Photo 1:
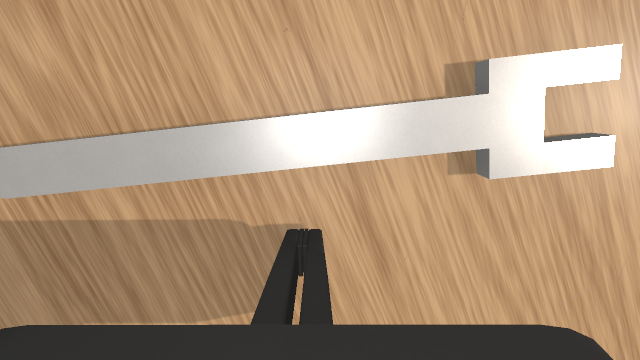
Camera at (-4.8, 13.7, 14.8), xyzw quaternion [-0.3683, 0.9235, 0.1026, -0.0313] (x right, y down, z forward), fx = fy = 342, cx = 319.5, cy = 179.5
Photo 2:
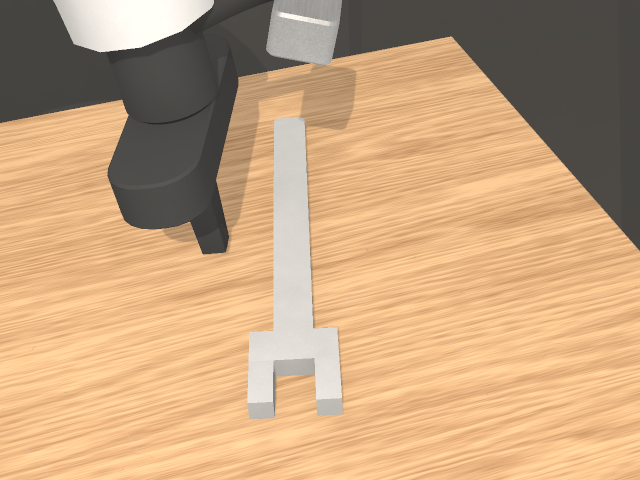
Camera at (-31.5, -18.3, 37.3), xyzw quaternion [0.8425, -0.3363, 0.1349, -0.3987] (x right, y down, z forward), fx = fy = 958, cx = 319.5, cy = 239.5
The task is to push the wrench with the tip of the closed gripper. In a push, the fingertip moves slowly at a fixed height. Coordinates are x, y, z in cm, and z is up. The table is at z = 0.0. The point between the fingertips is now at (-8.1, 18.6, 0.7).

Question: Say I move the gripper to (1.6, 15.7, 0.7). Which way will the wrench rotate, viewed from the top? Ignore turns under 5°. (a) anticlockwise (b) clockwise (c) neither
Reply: b
